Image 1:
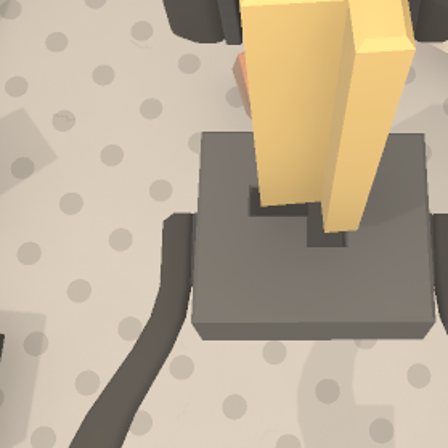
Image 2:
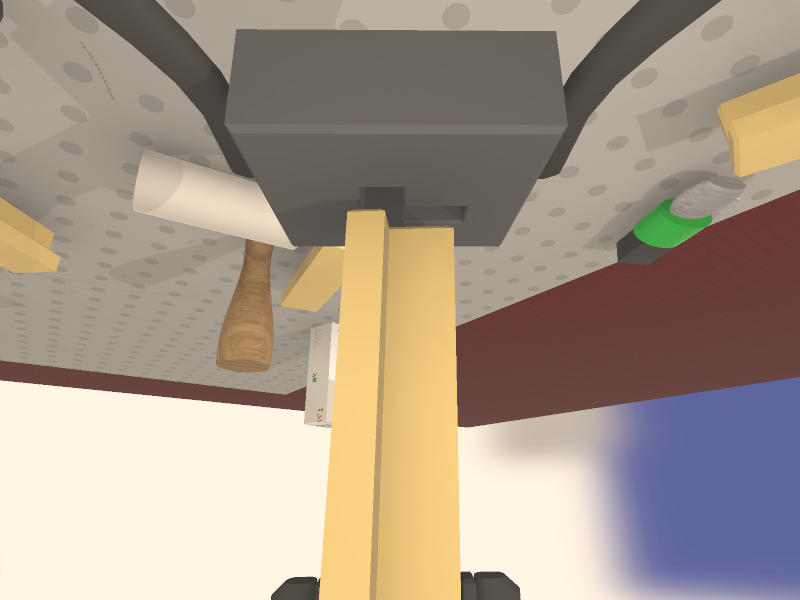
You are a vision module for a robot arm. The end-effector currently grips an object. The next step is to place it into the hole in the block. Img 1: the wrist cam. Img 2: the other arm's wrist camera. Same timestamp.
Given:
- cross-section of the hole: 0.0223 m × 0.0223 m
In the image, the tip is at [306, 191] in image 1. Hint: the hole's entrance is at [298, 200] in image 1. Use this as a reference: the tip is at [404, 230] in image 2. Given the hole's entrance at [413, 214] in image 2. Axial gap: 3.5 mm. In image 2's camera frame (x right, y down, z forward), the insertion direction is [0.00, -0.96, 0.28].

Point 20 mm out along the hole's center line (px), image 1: [297, 163]
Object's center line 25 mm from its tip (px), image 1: [309, 148]
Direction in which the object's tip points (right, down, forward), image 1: [-0.07, 0.27, 0.96]
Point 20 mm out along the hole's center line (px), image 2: [414, 302]
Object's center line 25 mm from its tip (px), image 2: [402, 341]
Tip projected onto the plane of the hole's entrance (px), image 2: [404, 216]
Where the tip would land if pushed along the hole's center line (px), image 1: [306, 197]

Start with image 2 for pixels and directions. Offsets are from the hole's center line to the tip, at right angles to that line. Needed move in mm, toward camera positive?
0.7 mm

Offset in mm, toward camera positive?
-0.7 mm

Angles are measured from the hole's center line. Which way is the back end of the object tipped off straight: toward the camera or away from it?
The back end is tipped toward the camera.

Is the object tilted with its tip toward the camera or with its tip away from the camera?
It's tilted 4° with its tip away from the camera.

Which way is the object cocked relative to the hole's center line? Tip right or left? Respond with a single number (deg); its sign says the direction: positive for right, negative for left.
1

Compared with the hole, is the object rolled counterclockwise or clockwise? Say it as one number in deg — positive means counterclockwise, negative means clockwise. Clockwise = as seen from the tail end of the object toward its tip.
6

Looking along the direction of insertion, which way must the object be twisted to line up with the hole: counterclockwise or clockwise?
clockwise
